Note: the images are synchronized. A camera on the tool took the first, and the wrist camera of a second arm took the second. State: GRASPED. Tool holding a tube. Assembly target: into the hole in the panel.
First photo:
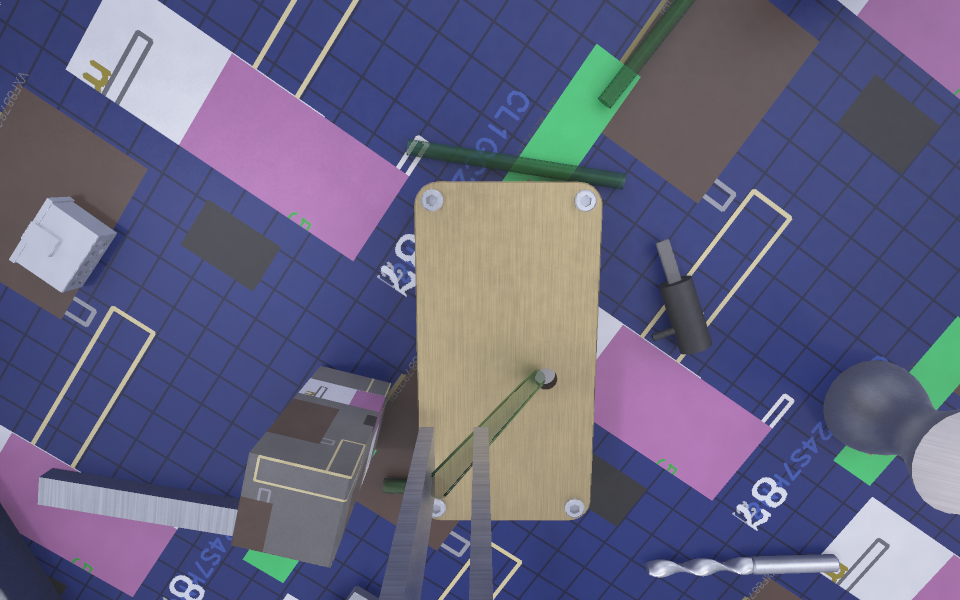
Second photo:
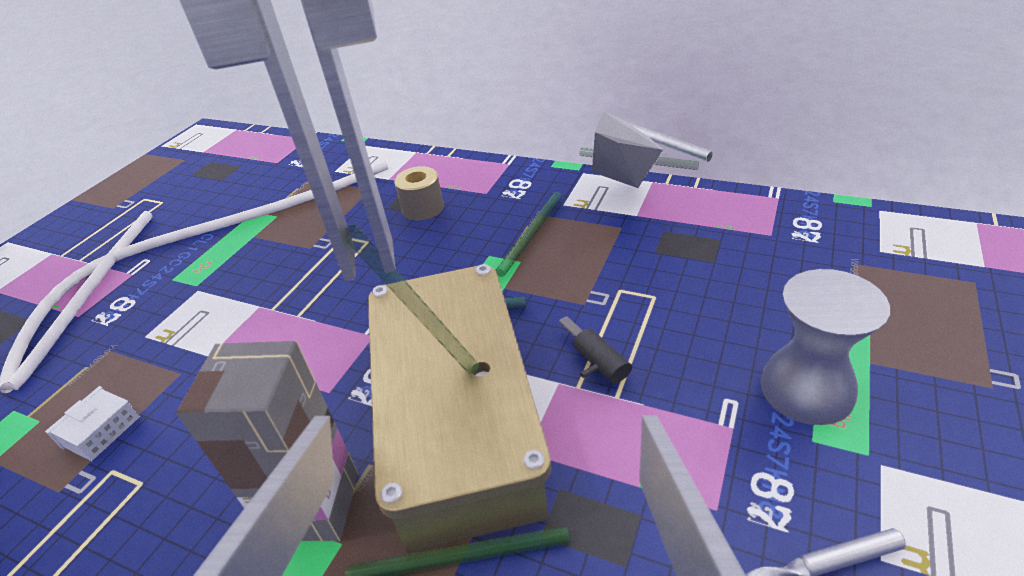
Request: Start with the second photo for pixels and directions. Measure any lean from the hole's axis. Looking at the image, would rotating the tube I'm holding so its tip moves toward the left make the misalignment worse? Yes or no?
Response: No
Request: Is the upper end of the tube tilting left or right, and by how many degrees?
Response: Left, 21 degrees
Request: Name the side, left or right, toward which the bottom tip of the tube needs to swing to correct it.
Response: left
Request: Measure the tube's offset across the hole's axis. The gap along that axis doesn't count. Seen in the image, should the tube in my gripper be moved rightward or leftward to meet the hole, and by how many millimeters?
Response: Rightward, 2.9 mm
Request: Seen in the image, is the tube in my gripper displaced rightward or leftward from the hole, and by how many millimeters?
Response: Leftward, 2.9 mm
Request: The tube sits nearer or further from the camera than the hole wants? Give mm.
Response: Further, 0.6 mm.
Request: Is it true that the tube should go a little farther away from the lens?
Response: No
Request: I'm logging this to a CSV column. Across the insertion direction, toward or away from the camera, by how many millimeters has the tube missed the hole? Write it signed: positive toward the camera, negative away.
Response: -0.6
